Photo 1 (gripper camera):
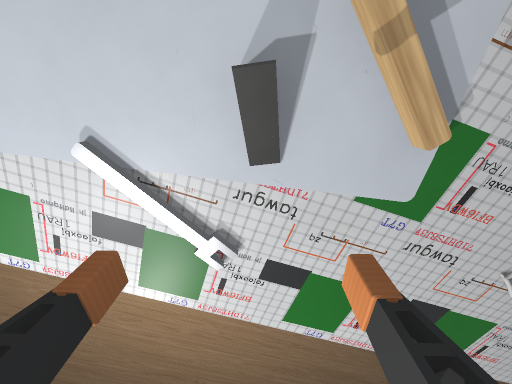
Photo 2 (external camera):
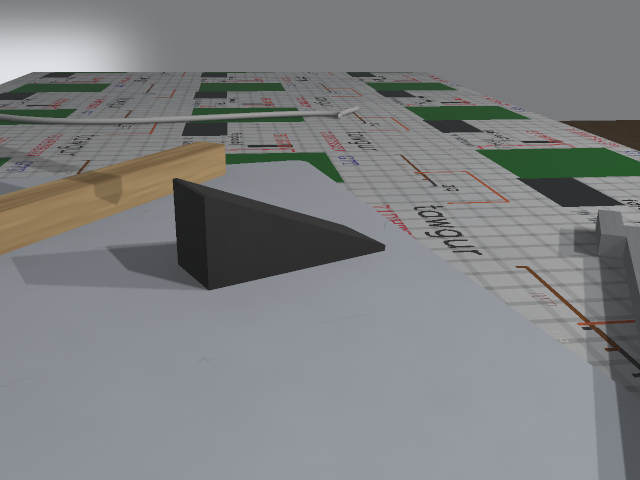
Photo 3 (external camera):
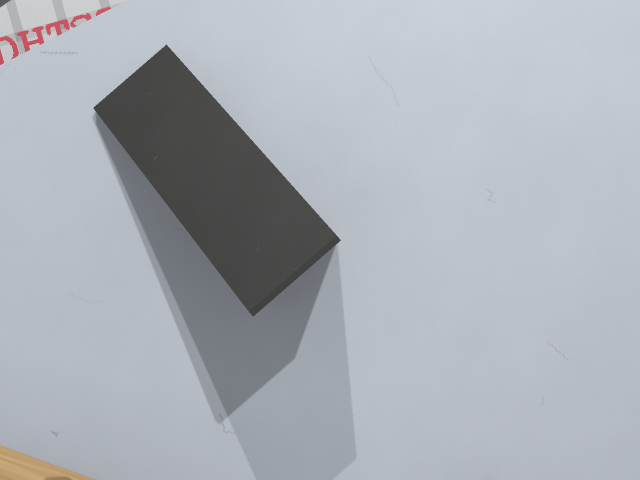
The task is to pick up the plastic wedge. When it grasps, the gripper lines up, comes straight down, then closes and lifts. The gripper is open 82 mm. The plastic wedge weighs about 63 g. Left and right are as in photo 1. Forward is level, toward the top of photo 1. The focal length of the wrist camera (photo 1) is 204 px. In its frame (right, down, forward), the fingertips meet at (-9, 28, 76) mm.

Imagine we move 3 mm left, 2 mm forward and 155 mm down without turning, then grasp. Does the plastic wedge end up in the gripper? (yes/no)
no
